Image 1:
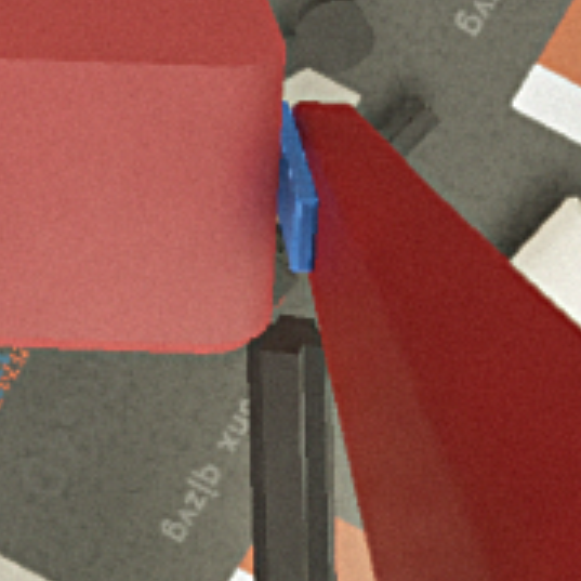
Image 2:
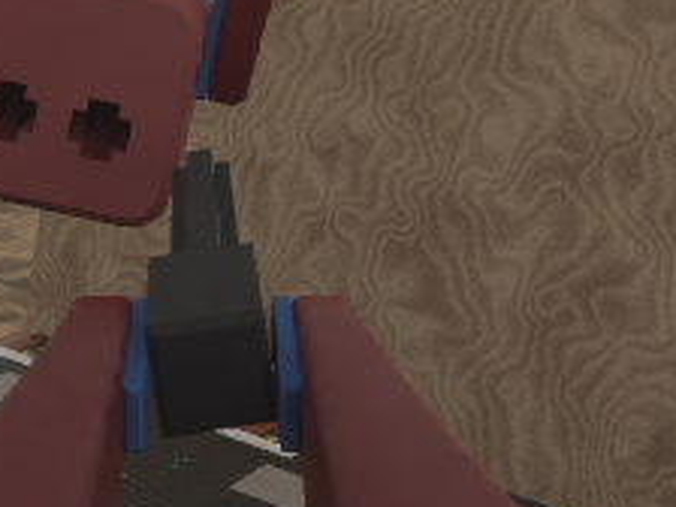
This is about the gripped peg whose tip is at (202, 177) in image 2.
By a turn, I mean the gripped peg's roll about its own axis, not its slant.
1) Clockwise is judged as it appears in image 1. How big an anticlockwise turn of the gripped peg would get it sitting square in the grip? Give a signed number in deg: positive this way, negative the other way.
8
